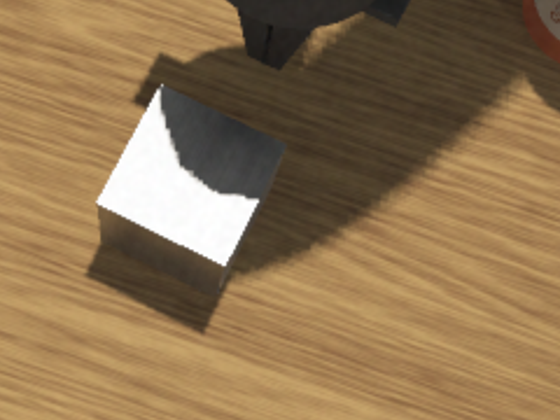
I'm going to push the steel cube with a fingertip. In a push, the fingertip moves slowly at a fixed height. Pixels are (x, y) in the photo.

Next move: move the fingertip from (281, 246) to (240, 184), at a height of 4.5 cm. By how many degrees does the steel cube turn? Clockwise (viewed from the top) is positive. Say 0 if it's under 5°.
-13
